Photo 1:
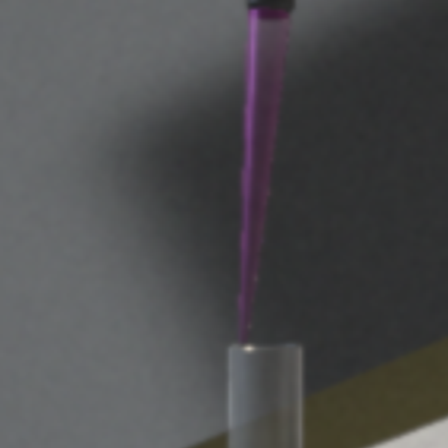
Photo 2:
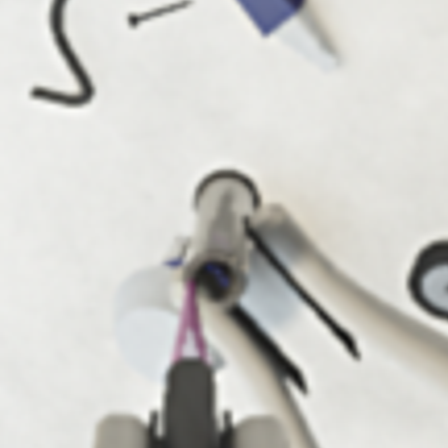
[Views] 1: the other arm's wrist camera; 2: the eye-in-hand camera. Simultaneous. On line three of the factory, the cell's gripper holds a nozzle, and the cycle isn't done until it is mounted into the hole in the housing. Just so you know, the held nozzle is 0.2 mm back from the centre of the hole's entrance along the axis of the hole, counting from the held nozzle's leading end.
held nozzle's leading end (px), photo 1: (243, 344)
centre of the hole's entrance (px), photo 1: (265, 345)
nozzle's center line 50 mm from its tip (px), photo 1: (268, 26)
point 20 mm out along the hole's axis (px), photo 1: (265, 220)
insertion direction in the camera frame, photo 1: [0.01, 0.99, 0.16]
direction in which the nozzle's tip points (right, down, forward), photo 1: [-0.07, 0.98, 0.17]
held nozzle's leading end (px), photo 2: (189, 282)
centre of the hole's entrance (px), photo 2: (213, 281)
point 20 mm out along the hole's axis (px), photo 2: (207, 318)
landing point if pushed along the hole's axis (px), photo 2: (189, 282)
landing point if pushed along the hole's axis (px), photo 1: (243, 345)

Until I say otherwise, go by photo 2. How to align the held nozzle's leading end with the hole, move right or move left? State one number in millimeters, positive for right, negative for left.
4

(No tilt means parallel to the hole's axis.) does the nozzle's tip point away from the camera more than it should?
yes

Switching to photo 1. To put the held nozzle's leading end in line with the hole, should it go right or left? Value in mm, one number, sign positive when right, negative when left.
4

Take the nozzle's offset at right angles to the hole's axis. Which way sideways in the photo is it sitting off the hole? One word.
left

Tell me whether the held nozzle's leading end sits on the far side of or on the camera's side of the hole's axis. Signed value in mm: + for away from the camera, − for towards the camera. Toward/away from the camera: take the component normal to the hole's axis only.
3
